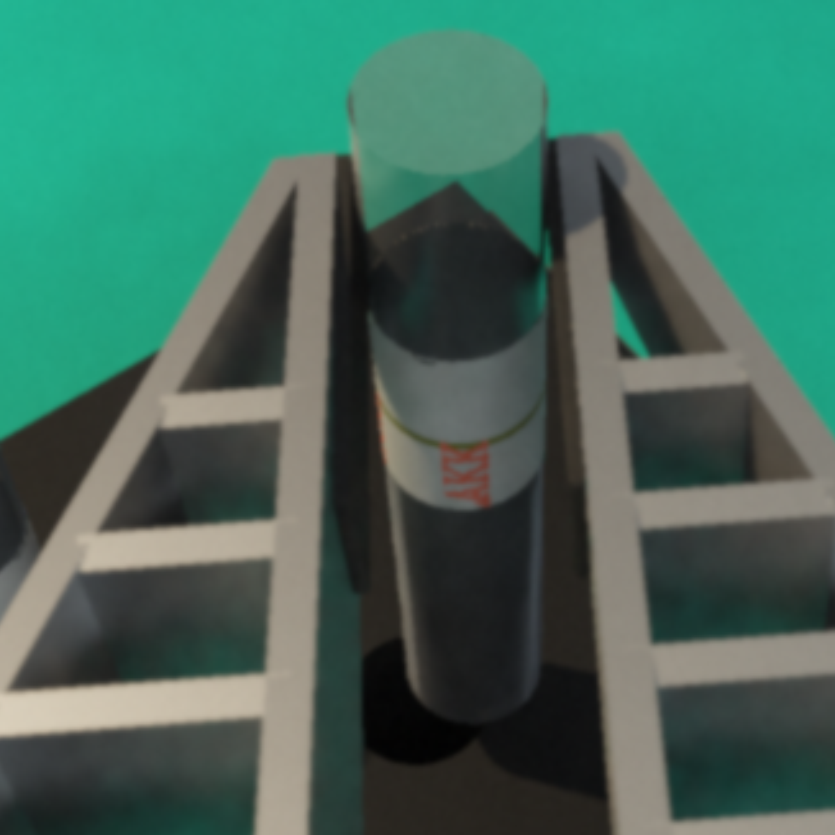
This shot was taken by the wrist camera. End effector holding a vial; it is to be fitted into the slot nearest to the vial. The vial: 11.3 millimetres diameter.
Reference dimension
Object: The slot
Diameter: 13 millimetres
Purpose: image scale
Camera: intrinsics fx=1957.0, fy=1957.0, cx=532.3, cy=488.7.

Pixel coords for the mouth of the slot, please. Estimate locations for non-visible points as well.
(417, 698)
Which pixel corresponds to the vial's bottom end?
(474, 668)
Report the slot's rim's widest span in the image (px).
147 px
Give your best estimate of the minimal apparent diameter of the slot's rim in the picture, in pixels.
130 px
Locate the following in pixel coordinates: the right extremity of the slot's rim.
(491, 693)
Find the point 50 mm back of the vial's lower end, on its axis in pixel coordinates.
(456, 294)
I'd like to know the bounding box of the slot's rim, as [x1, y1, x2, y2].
[344, 634, 491, 765]
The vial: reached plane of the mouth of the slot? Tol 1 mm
no
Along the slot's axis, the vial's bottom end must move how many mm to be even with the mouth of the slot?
6 mm
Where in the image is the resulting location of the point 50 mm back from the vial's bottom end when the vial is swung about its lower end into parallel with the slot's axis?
(458, 296)
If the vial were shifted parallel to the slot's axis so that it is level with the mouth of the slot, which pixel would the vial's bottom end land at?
(475, 703)
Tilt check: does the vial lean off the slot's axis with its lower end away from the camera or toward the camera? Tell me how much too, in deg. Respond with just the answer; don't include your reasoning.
0°
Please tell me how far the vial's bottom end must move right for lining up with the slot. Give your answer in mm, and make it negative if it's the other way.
-5
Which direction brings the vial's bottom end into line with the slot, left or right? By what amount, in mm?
left, 5 mm
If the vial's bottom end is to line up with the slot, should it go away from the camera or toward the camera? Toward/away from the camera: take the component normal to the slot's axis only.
away
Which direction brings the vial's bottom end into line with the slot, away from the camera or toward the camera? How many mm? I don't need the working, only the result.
away, 1 mm
